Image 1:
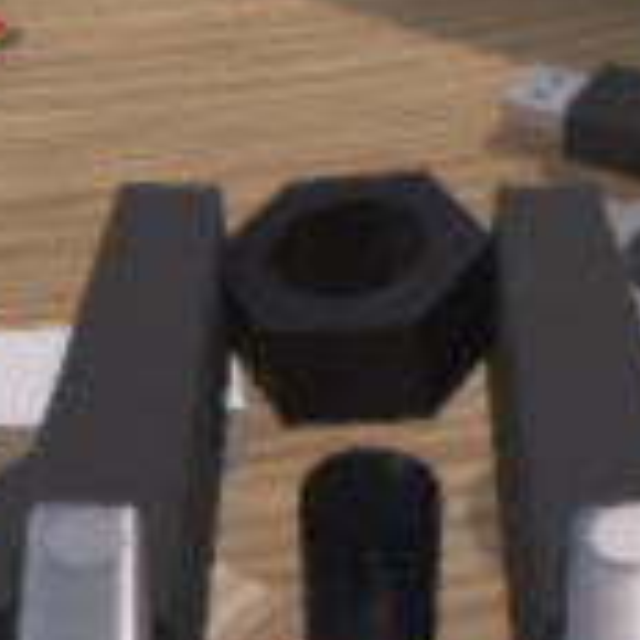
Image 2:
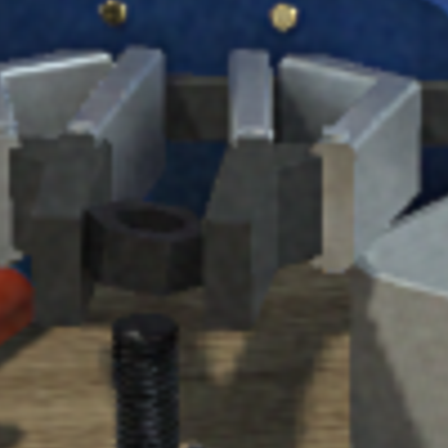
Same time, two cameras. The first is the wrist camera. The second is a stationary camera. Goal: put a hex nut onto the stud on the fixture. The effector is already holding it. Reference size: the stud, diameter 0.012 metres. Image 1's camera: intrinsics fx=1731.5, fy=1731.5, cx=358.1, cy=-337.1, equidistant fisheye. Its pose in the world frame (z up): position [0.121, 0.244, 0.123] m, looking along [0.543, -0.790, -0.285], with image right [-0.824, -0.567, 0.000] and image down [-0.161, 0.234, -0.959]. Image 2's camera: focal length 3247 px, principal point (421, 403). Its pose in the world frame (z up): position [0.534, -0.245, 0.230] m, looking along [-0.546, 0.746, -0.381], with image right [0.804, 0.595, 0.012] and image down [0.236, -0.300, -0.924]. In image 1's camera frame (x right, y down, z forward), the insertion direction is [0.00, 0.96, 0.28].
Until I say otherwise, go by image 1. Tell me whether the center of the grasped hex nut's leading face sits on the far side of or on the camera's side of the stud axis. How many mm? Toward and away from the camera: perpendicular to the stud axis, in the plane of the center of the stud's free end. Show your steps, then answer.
Image 1: bottom at (367, 346), stud at (370, 489)
Image 2: bottom at (141, 274), stud at (144, 323)
Let g be the gap along the axis, d the offset away from image 1's camera, and s the offset to the right in image 1
s ≈ -0.3 mm
In image 1 it looks 11.6 mm out along the axis: 0.72 g + 0.69 d = 11.6
In image 2 it looks 8.5 mm out along the axis: 0.93 g - 0.36 d + 0.05 s = 8.5
Solving: g = 11.2 mm, d = 5.2 mm
Answer: far side, 5.2 mm
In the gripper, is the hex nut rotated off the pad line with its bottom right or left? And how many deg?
right, 8°
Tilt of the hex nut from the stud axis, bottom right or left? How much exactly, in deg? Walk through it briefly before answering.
Bottom at (367, 346)
10 mm back along its center line: (348, 249)
If it were straight, that would be at (368, 245)
The difference has a component of 19.4 px left
At about 13.17 px/mm, that's 19.4 / 13.17 = 1.5 mm
Its top leans asin(1.5 / 10) = 9° that way, so its bottom points right
Answer: right, 9°
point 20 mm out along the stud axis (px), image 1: (371, 298)
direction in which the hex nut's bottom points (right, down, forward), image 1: [0.15, 0.94, 0.31]
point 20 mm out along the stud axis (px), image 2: (142, 216)
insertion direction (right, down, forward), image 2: [-0.01, 0.92, 0.38]
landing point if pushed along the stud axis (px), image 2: (142, 334)
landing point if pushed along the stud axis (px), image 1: (367, 447)
